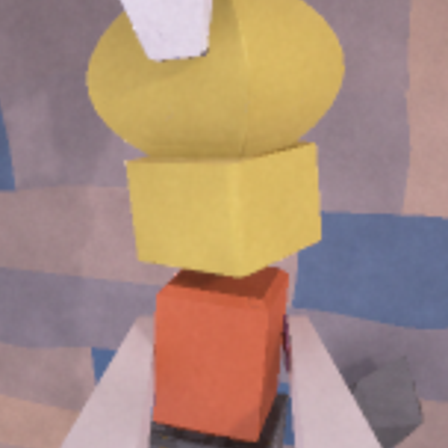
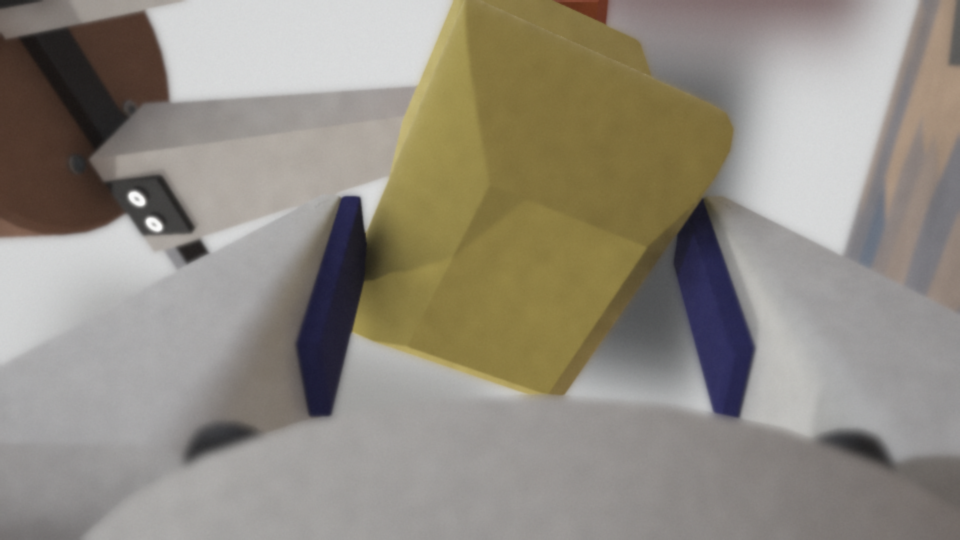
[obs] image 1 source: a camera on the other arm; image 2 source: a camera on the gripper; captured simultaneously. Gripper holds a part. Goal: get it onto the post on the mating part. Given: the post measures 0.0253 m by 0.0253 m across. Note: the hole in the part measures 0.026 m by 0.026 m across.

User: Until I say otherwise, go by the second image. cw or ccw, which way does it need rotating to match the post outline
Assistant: ccw

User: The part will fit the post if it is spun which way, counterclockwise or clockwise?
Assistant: counterclockwise

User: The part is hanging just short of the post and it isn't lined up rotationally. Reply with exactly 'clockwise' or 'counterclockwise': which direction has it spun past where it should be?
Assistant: clockwise

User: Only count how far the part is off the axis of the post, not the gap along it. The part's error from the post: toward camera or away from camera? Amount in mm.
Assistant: Away from camera, 0.9 mm.

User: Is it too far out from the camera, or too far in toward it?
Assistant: Too far out from the camera, 0.9 mm.

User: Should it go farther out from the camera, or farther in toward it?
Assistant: Farther in toward the camera, 0.9 mm.

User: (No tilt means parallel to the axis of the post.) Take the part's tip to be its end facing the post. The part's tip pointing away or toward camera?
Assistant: away

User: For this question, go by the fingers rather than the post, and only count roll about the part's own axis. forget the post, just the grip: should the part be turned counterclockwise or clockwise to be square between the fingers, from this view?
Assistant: counterclockwise

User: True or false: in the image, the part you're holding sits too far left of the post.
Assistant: True

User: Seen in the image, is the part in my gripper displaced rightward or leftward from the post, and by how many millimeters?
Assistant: Leftward, 2.0 mm

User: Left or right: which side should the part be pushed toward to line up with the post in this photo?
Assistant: right
